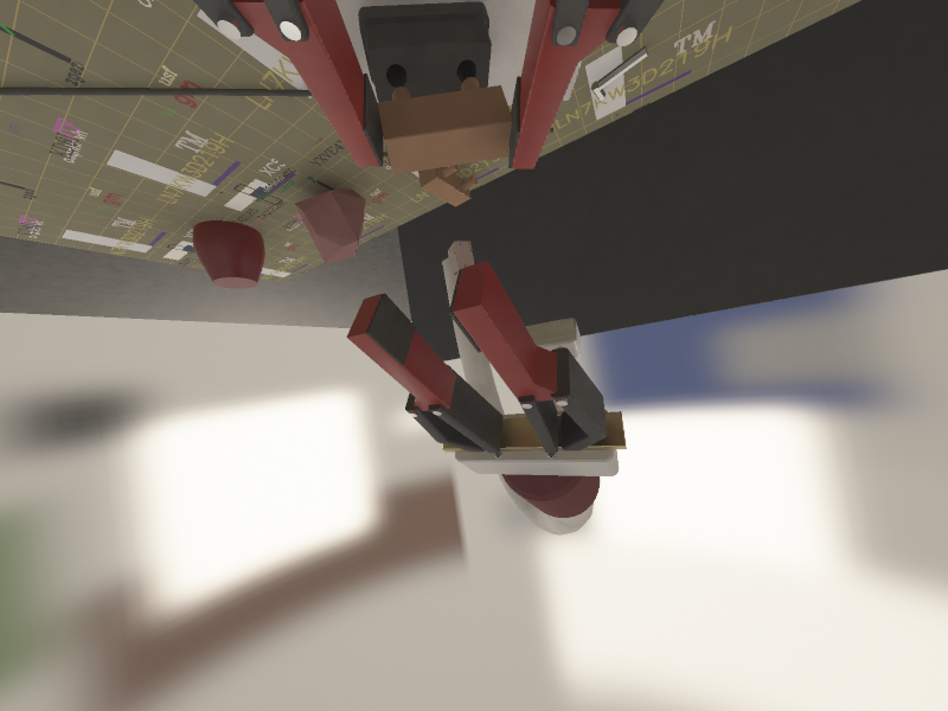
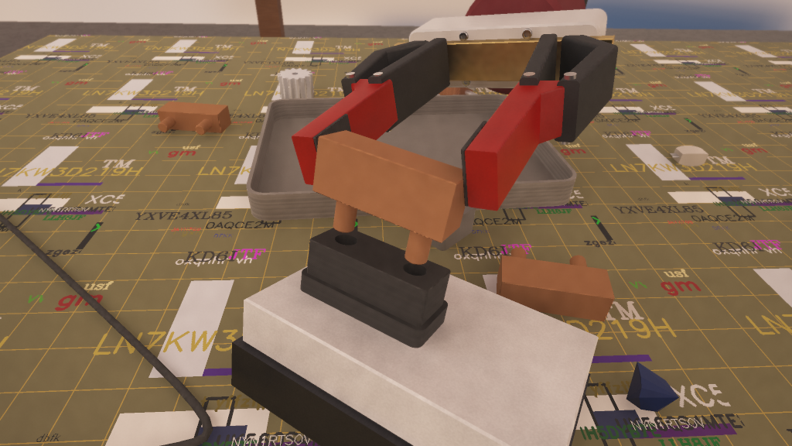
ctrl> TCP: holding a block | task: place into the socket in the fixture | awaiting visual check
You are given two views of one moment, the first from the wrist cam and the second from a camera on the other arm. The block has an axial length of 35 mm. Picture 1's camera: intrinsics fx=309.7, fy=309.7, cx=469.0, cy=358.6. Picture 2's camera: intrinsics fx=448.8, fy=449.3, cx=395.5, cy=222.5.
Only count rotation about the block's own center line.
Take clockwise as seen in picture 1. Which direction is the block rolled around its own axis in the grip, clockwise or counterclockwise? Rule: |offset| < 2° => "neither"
neither
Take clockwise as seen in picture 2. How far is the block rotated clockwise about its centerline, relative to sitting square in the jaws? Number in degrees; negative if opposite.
0
